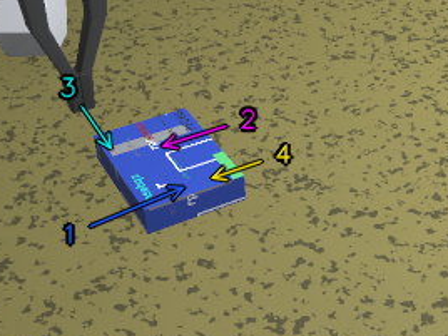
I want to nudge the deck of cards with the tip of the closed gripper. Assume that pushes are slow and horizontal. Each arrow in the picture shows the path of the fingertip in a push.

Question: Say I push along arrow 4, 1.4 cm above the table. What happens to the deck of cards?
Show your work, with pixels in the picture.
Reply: The push goes from (261, 161) to (212, 177).
In the picture, it goes mostly left.
The center of mass is at (167, 166). Projected to the push's height, it's at (167, 161).
The push's line passes below the center of mass.
Pushing left, below the center of mass, turns it clockwise.
Answer: It slides, and turns clockwise by about 20° (seen from above).
